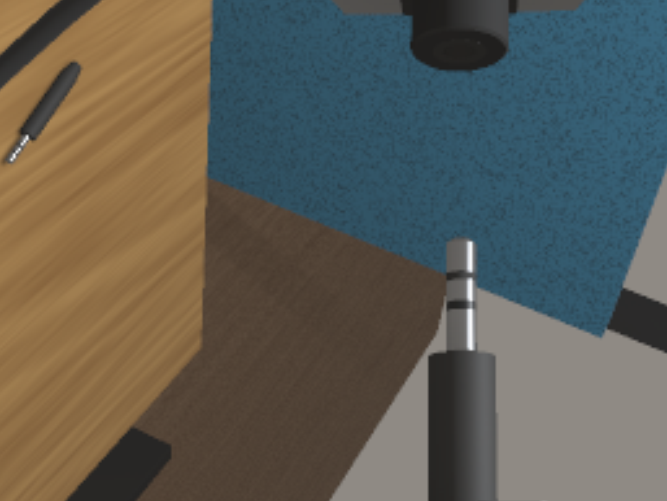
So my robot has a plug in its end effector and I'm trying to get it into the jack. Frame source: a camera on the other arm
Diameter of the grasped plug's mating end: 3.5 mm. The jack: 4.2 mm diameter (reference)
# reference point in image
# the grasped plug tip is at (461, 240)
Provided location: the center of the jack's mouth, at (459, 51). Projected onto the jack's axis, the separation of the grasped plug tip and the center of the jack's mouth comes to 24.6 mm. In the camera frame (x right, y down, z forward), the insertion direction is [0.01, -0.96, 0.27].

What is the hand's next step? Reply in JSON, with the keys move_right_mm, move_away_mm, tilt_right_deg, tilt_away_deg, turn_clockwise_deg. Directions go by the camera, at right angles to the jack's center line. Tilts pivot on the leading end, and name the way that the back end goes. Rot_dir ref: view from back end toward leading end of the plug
{"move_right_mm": 0.0, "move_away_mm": 0.0, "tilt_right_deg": 0, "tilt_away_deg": 0, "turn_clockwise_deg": 0}
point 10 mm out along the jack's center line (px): (460, 125)
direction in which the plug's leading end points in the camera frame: [0.01, -0.96, 0.27]
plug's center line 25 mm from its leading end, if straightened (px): (462, 453)
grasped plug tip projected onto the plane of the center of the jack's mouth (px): (459, 51)
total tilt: 0°
